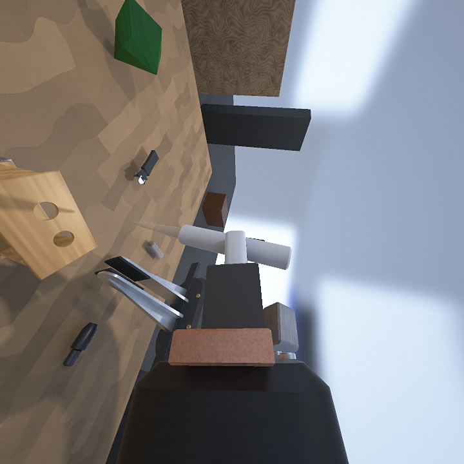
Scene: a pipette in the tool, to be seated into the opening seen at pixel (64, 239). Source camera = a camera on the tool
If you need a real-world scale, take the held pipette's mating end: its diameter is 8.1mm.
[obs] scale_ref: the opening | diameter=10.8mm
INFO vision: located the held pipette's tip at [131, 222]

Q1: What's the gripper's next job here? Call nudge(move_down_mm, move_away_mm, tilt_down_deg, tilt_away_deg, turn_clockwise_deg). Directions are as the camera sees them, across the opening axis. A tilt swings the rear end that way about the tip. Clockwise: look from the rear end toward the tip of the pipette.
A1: nudge(23.2, -16.8, 1, 2, 0)

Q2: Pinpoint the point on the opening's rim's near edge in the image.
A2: [54, 237]

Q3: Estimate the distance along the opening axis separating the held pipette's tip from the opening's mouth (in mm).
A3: 26.1

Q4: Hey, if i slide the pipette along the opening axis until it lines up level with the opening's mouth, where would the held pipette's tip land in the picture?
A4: [104, 215]
